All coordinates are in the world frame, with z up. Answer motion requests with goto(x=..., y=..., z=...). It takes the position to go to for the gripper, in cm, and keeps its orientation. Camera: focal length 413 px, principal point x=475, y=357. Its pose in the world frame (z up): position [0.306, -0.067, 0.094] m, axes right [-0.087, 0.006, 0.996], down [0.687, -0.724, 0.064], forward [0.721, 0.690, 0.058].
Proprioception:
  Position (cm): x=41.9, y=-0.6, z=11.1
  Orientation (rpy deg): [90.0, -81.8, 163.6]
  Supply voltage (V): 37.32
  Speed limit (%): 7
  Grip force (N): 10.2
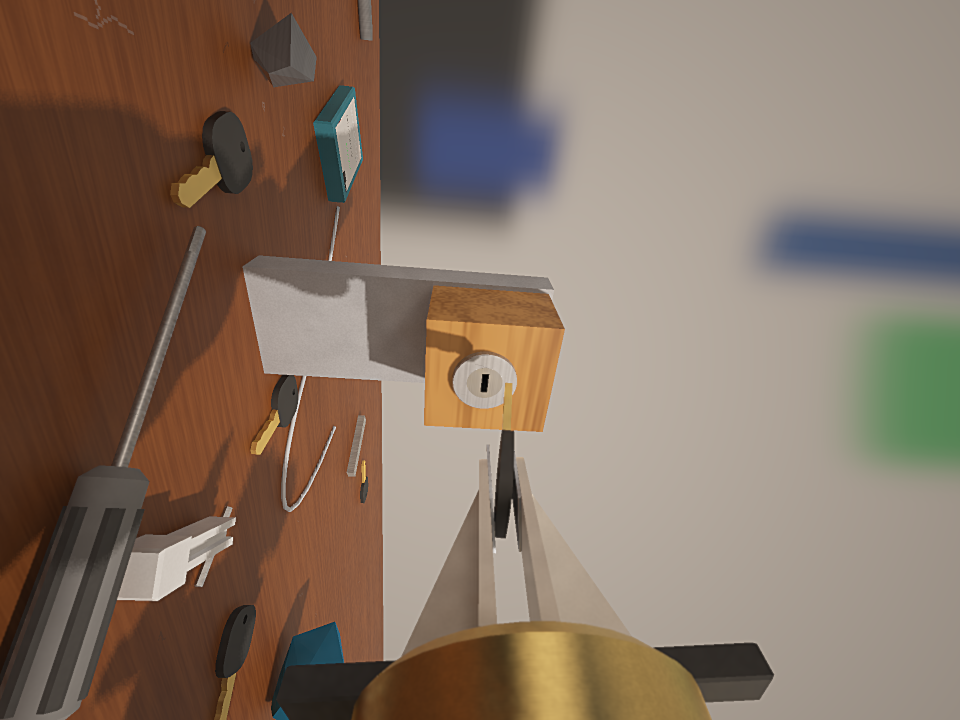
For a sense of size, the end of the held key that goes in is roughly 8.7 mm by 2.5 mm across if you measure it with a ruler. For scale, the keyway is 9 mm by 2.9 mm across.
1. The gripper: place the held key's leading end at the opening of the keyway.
goto(x=43.1, y=0.5, z=10.4)
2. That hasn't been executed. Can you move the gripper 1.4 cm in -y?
goto(x=41.9, y=-2.0, z=11.1)
